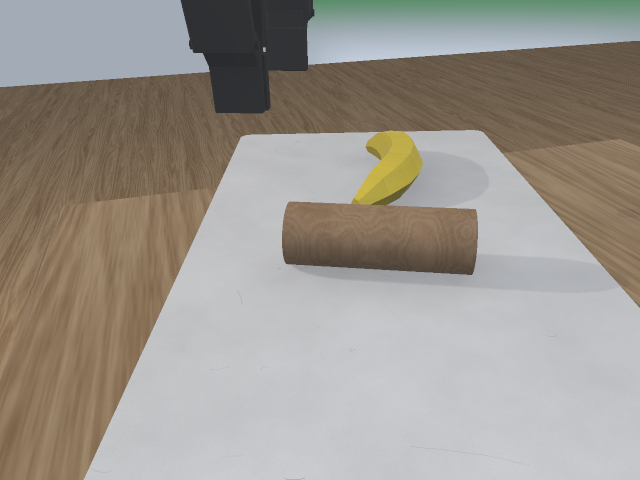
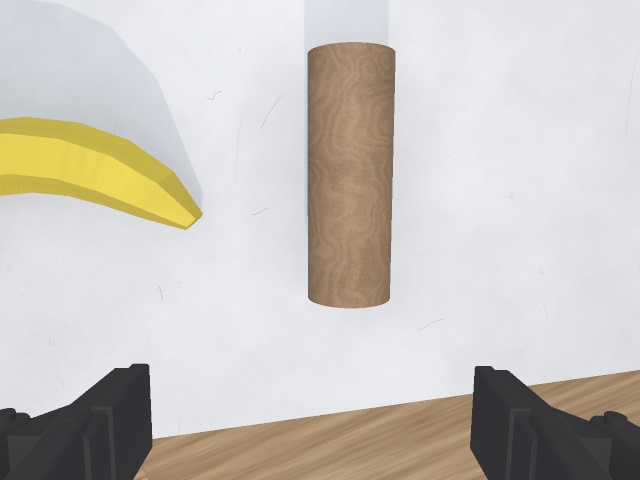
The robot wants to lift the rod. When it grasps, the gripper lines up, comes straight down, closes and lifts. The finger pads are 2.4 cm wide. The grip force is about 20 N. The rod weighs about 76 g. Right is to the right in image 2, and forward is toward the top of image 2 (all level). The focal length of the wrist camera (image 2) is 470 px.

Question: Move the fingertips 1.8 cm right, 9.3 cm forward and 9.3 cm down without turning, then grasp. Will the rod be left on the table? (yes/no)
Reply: no

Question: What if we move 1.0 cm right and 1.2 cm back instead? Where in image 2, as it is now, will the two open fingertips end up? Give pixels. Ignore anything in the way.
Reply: (187, 444) and (502, 446)
